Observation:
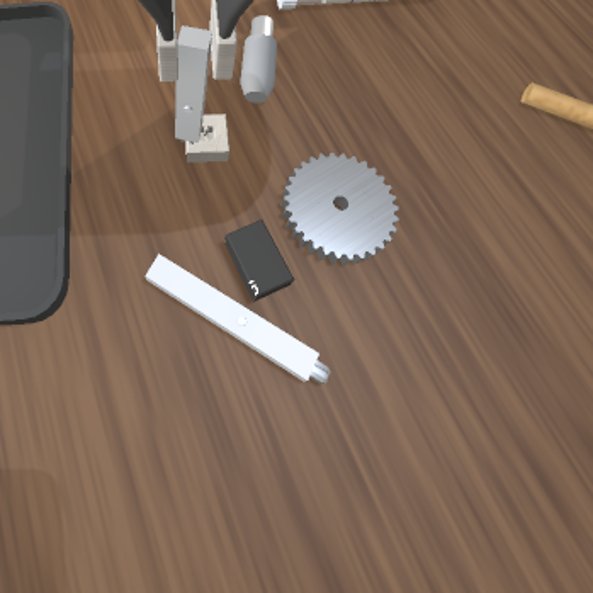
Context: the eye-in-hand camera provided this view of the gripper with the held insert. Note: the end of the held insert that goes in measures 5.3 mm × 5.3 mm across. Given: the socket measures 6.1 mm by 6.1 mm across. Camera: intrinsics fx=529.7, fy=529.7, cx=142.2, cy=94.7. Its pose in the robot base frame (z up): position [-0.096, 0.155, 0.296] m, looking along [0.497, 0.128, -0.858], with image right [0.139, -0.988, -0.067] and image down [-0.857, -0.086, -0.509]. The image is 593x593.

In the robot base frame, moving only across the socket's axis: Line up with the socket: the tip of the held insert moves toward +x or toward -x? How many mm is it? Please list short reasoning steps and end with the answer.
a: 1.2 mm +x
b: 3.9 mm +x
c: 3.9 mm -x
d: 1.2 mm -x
Move to the right ≈ 7.5 mm, along [0.04, -1.00, 0.00]
Move away from the viewer ≈ 3.6 mm, along [1.00, 0.04, 0.00]
x: 7.5 × 0.04 + 3.6 × 1.0 = 3.9 mm
Answer: b
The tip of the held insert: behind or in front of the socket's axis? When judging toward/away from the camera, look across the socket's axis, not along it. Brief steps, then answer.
Tip at [188, 138], socket at [206, 132]
Gap along the axis ≈ 0.6 mm
Pushed straight in, it lands at [188, 139]
Its miss has a component of 7.7 px toward the viewer
Scale that way ≈ 2.16 px/mm
Offset = 7.7 / 2.16 = 3.6 mm
Answer: In front
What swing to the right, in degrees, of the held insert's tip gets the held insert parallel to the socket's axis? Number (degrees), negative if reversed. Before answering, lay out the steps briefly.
Tip at [188, 138]
50 mm back along its center line: [192, 73]
If it were straight, that would be at [189, 73]
The difference has a component of 3.2 px to the right
At about 3.0 px/mm, that's 3.2 / 3.0 = 1.1 mm
Its top leans asin(1.1 / 50) = 1° that way, so its tip points to the left
Answer: 1
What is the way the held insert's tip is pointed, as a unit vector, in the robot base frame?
[0.00, 0.02, -1.00]
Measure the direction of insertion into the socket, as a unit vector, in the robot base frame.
[0.00, 0.00, -1.00]
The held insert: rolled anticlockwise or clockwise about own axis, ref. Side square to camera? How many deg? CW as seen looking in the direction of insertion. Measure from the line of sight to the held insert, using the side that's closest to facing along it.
Unclear from this view: probably between 33° clockwise and 3° anticlockwise. I'd look again from closer, or from another side.
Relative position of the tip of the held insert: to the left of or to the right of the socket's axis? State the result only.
Left
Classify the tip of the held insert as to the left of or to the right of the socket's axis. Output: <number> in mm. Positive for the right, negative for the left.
-7.5
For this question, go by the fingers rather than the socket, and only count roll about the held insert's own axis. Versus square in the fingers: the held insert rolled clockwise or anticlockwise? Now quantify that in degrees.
Can't tell exactly from this view: somewhere between 23° clockwise and 12° anticlockwise. I'd look again from closer, or from another side.
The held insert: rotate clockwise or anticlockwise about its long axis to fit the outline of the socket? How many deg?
Can't tell exactly from this view: probably between 1° clockwise and 34° anticlockwise. I'd look again from closer, or from another side.
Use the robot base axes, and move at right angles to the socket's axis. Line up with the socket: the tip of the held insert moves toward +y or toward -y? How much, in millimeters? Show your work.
Move to the right ≈ 7.5 mm, along [0.04, -1.00, 0.00]
Move away from the viewer ≈ 3.6 mm, along [1.00, 0.04, 0.00]
y: 7.5 × -1.0 + 3.6 × 0.04 = -7.4 mm
Answer: 7.4 mm -y
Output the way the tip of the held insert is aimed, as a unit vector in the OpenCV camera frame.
[0.05, 0.51, 0.86]
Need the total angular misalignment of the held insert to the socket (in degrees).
1
